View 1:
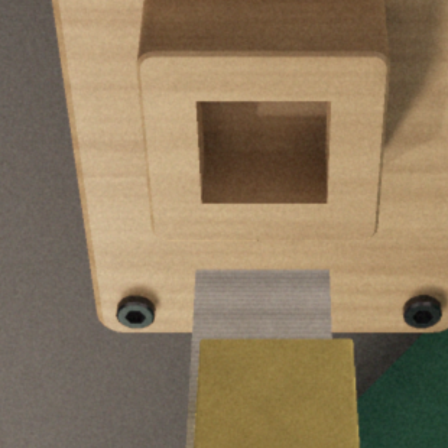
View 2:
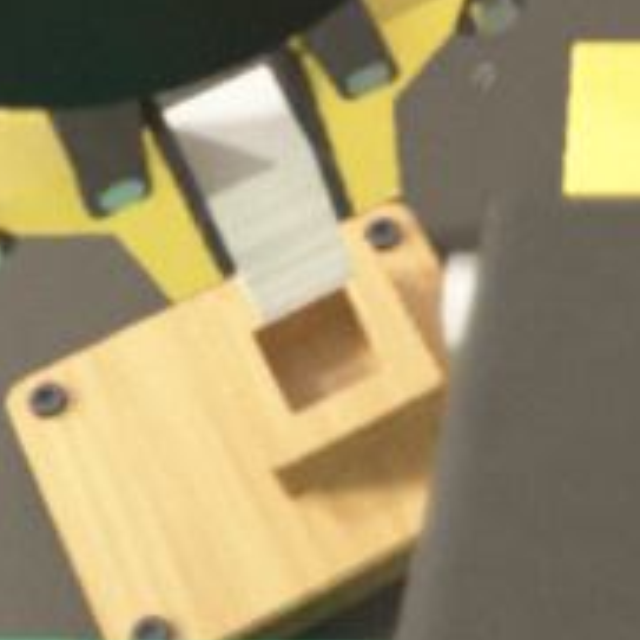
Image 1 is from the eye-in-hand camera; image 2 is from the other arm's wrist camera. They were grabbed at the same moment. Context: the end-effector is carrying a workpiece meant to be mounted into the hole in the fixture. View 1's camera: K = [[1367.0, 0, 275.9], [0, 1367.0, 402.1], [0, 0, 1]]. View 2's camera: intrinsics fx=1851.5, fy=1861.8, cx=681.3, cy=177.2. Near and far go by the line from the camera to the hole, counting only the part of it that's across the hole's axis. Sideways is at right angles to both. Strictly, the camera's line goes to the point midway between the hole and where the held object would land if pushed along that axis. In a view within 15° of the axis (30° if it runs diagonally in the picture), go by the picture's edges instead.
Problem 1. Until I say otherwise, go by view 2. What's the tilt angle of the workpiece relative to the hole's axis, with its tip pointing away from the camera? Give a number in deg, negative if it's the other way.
0
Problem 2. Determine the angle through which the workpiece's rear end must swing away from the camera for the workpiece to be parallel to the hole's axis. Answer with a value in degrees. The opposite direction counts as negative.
0
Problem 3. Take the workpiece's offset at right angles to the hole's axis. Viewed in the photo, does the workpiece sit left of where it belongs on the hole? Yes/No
No
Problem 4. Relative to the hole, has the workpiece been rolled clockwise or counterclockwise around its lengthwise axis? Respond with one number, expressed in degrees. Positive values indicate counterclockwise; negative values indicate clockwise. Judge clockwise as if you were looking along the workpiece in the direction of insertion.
0
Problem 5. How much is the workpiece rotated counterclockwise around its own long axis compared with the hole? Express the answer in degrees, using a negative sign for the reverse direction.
0
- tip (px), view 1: (263, 315)
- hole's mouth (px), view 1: (264, 154)
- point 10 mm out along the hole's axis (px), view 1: (263, 216)
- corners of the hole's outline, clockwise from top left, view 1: (195, 101), (331, 101), (327, 203), (201, 203)
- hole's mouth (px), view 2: (319, 349)
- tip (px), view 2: (289, 261)
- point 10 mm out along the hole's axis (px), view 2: (305, 317)
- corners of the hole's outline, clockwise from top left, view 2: (249, 332), (344, 284), (389, 366), (292, 416)
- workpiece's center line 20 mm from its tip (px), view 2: (256, 181)
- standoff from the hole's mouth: 25.2 mm
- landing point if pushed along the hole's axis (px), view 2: (324, 346)
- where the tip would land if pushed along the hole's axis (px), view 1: (264, 148)
